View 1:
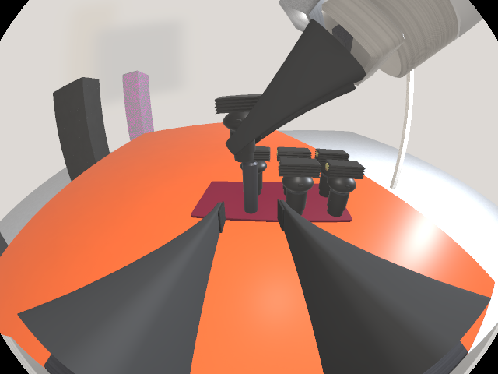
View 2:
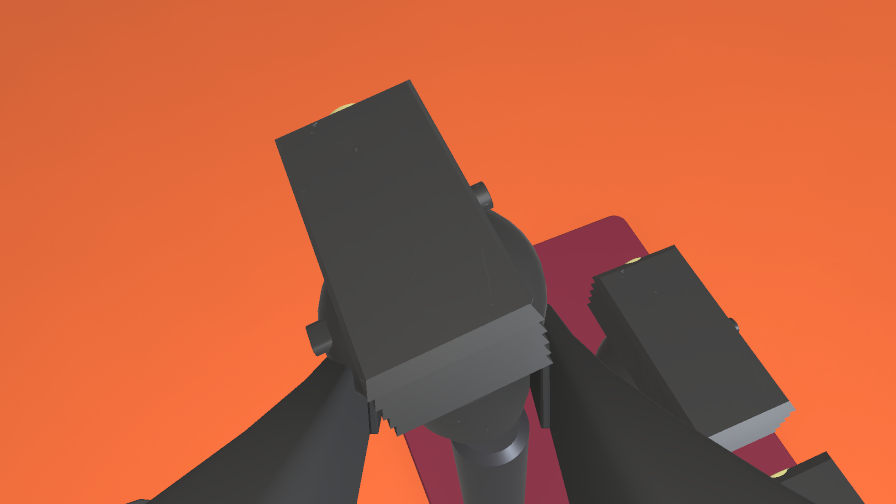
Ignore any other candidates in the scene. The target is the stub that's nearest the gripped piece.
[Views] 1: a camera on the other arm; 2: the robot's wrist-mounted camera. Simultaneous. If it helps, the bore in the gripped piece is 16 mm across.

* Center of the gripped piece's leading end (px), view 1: (244, 158)
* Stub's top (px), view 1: (249, 161)
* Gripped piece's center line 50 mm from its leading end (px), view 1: (240, 106)
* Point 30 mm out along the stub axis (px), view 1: (248, 130)
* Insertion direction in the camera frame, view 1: [0.03, 0.89, 0.46]
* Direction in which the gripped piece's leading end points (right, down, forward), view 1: [0.06, 0.82, 0.57]
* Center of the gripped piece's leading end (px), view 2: (474, 393)
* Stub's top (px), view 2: (488, 423)
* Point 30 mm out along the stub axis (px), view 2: (484, 352)
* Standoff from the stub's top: 3.5 mm
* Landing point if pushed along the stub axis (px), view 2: (475, 400)
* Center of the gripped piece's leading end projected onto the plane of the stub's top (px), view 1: (244, 161)
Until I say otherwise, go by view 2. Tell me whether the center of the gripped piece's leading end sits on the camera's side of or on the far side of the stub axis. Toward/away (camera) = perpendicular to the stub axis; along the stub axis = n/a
Far side
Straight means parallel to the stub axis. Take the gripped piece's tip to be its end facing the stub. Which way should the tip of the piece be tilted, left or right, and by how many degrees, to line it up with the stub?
Left, 7 degrees
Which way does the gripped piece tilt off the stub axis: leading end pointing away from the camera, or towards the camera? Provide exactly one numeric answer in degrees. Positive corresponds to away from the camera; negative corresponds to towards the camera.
1
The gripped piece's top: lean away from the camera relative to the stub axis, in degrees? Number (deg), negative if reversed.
-1
